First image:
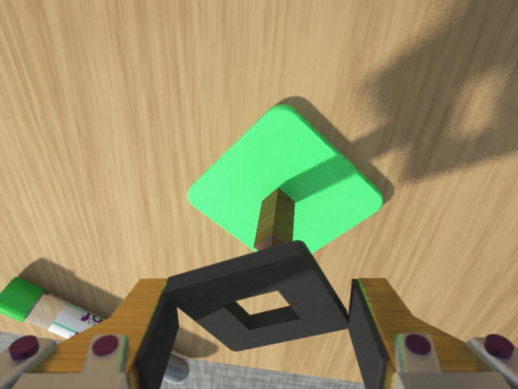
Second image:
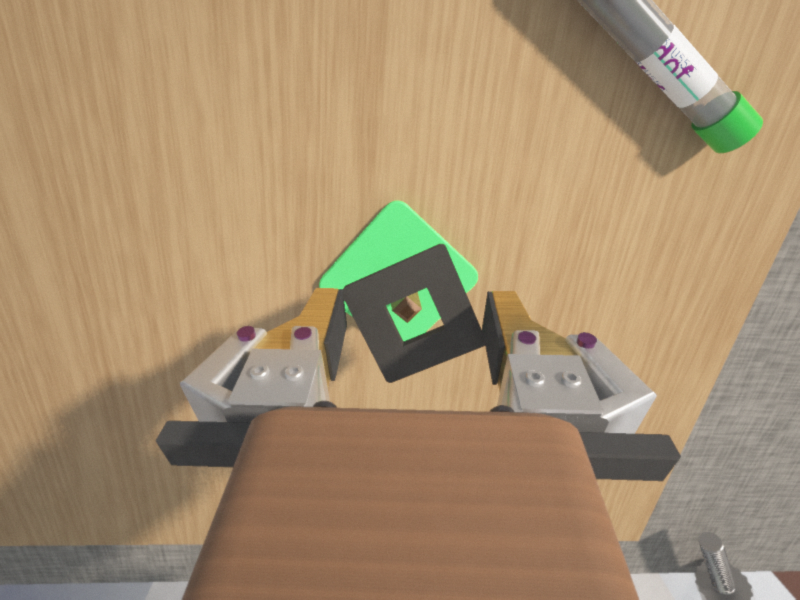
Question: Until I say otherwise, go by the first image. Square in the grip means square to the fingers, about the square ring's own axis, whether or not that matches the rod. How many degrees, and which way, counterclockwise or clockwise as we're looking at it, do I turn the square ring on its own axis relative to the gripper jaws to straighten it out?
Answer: 25 degrees clockwise

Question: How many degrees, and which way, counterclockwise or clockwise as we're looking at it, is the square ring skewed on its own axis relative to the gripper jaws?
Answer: 25 degrees counterclockwise

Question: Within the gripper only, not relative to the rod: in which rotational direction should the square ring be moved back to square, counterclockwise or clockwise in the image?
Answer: Clockwise

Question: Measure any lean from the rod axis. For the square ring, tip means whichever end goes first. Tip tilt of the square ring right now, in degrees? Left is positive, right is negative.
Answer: +6°

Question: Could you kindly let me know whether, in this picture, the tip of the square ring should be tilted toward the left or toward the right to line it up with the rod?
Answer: The tip should be tilted toward the right.

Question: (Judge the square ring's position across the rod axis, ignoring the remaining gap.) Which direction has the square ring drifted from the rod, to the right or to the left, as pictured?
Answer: It has drifted to the left.

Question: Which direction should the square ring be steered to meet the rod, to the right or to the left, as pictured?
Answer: It should be steered to the right.

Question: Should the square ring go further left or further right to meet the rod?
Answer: right

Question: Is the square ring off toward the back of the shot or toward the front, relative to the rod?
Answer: Toward the back

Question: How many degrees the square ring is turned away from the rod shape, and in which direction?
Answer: 22° clockwise

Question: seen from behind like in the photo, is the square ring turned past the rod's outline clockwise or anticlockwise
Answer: clockwise

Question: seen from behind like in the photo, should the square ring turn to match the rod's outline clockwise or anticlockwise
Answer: anticlockwise

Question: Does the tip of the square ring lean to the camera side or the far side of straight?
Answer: It leans to the camera side, by 7°.
